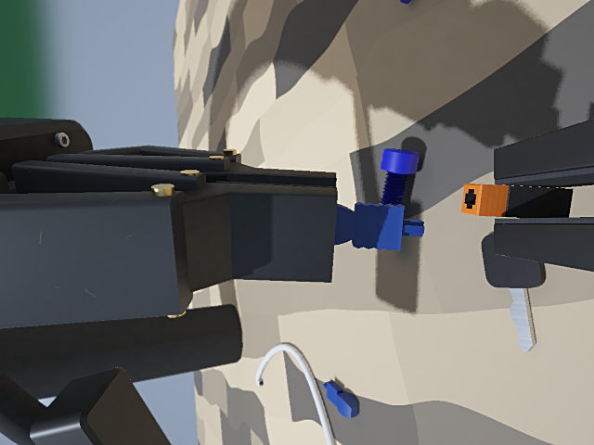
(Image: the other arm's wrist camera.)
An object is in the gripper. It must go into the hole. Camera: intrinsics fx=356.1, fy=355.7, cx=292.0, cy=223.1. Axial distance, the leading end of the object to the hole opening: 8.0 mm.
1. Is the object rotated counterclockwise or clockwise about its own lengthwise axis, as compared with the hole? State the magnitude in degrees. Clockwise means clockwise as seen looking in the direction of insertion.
1° clockwise
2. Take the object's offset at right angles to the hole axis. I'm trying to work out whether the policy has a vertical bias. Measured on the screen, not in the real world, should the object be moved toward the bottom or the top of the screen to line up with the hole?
Top
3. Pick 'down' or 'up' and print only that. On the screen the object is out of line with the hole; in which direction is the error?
down
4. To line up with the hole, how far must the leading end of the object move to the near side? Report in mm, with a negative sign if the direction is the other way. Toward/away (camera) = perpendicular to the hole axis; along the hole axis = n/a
8.7
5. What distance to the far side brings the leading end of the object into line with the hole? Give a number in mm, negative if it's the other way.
-8.7
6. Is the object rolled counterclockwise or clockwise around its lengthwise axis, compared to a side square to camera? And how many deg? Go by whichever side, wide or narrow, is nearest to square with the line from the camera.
9° clockwise
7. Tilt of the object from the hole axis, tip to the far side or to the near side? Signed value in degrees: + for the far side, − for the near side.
-9
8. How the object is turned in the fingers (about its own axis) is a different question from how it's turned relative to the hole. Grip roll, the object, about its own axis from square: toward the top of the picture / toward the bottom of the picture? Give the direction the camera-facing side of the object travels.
up
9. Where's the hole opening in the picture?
[470, 198]
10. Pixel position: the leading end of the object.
[422, 228]
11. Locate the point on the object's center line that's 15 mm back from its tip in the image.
[367, 225]
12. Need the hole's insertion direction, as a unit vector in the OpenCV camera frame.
[1.00, 0.04, 0.07]
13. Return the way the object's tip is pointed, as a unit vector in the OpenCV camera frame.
[0.99, 0.06, -0.09]
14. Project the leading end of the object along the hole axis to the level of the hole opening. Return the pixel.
[450, 229]
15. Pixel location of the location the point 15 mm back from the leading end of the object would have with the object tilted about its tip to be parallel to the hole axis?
[369, 226]
